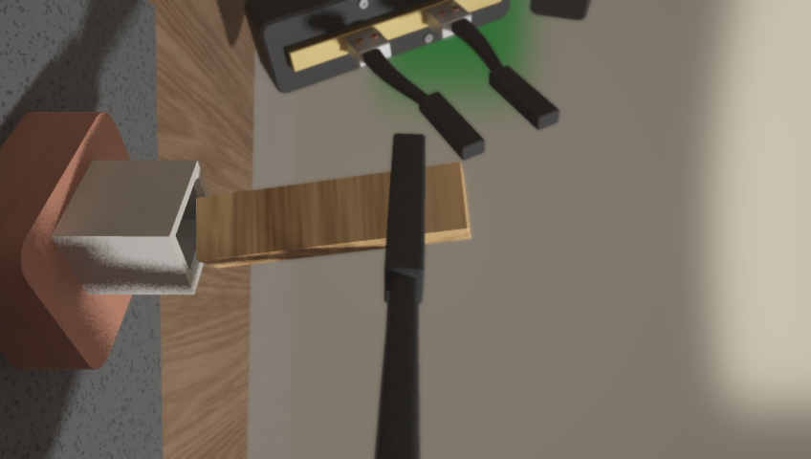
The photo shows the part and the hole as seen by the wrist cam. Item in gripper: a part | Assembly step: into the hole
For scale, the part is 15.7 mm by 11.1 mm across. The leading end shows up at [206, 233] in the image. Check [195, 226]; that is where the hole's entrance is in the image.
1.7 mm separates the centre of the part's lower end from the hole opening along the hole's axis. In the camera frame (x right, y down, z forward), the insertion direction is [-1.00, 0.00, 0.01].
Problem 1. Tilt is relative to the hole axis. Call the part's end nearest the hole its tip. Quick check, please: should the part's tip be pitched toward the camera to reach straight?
Yes

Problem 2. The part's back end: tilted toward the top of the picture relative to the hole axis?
Yes

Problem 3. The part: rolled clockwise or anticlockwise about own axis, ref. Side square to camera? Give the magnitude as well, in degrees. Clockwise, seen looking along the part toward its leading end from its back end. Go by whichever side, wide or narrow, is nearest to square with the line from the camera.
Clockwise, 16°

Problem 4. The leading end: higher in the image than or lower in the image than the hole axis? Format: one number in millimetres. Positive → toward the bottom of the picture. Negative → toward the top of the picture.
2

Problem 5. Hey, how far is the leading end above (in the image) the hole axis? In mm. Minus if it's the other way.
-2

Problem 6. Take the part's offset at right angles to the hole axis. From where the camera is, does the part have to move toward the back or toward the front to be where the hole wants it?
front

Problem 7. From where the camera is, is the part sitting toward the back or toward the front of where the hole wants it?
back

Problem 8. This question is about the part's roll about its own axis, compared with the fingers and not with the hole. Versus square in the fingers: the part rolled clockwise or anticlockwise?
Anticlockwise

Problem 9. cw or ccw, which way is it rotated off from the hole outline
ccw

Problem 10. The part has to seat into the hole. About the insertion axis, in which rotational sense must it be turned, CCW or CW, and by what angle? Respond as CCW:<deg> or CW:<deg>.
CW:30
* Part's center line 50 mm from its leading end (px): [403, 209]
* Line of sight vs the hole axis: 71°
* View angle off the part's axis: 64°
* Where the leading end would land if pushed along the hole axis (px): [200, 233]
